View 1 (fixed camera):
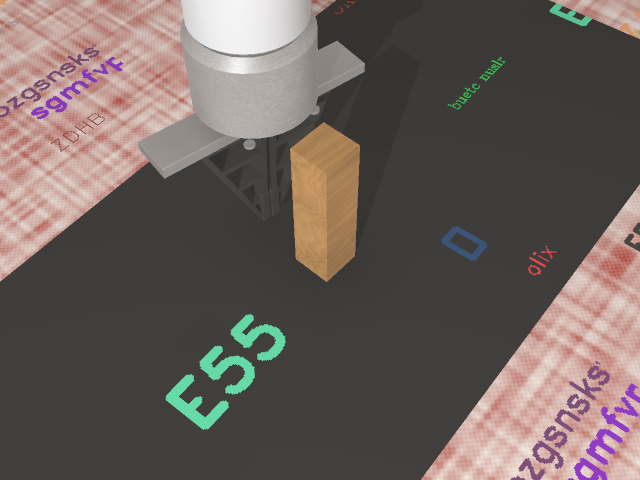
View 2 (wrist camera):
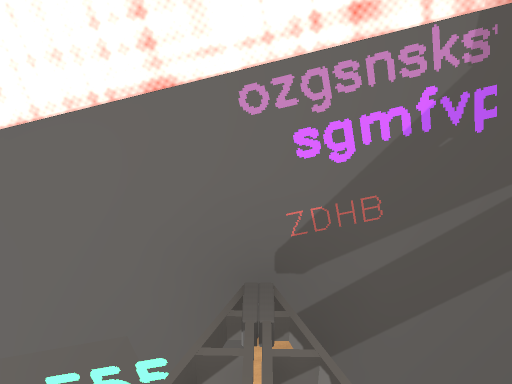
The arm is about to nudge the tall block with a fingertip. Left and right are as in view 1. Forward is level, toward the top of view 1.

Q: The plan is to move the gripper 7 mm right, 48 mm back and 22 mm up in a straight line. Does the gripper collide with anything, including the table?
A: Yes.
